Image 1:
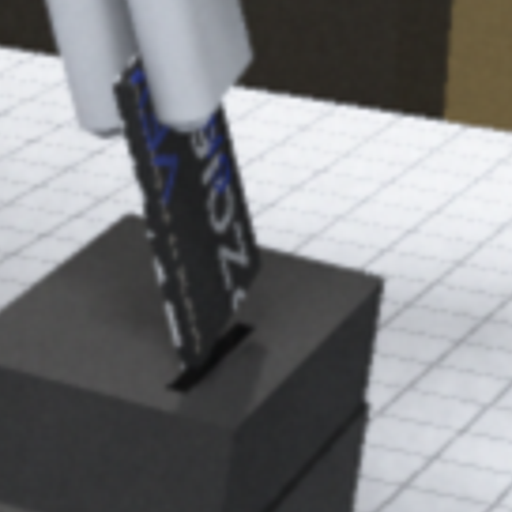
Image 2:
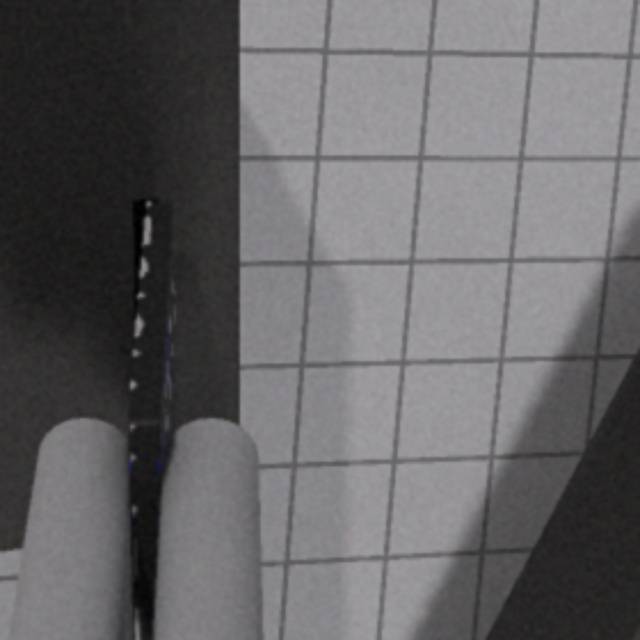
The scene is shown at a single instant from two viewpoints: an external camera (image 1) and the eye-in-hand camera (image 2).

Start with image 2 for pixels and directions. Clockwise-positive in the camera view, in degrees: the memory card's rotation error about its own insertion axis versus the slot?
-2°
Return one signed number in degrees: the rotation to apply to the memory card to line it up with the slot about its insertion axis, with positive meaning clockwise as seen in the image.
2
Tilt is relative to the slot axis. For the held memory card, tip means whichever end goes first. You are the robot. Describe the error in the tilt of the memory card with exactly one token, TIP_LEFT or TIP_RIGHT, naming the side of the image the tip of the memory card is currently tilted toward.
TIP_RIGHT
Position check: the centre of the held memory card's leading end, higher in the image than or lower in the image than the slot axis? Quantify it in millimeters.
higher, 1.8 mm
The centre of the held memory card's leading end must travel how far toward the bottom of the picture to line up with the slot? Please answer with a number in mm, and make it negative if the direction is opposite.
1.8
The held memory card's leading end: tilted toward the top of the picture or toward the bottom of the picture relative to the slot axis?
up
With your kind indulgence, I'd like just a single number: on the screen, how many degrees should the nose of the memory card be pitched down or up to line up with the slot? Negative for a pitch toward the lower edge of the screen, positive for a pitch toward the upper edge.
-10°
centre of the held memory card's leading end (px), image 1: x=223, y=317
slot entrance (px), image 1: x=212, y=357
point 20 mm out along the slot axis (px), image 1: x=239, y=177
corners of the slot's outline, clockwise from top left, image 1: x=164, y=388, x=236, y=321, x=257, y=327, x=186, y=394
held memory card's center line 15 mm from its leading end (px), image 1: x=192, y=187
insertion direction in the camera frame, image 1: [-0.12, 0.97, 0.21]
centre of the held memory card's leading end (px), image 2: x=162, y=330
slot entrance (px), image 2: x=148, y=335
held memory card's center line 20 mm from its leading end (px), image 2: x=153, y=470
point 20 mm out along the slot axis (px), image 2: x=222, y=425
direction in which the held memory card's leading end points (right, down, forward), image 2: [0.00, -0.38, 0.92]
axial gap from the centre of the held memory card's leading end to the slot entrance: 4.0 mm
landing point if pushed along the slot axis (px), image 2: x=148, y=315
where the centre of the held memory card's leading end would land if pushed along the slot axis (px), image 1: x=218, y=352
